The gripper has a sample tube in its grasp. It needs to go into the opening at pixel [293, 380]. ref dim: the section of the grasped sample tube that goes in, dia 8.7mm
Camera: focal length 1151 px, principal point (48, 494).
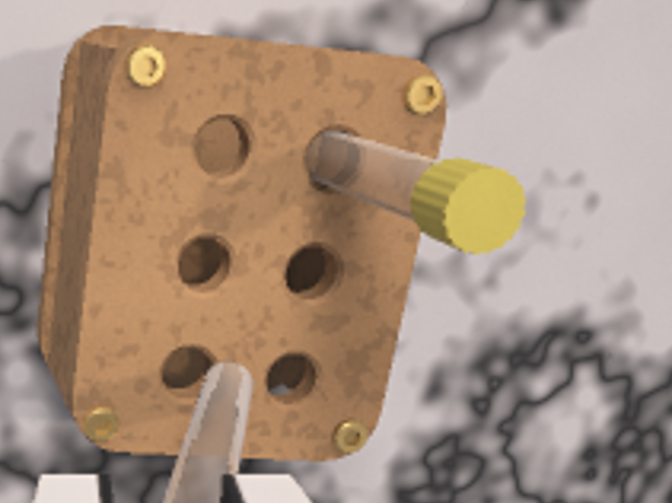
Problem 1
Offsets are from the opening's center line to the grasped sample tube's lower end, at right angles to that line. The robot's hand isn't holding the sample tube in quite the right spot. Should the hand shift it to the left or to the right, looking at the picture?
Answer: It should shift it to the right.

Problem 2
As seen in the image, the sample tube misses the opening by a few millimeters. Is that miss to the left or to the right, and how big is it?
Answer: To the left, 13.4 mm

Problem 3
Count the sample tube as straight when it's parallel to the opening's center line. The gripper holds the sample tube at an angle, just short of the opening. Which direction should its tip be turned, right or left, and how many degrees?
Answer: Left, 20 degrees

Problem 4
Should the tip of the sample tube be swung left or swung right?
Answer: It should be swung left.

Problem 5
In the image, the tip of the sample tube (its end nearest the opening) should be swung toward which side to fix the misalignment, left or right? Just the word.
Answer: left

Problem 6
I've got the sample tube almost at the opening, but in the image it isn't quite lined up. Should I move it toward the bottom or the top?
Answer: bottom

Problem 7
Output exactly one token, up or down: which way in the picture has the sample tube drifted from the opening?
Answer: up
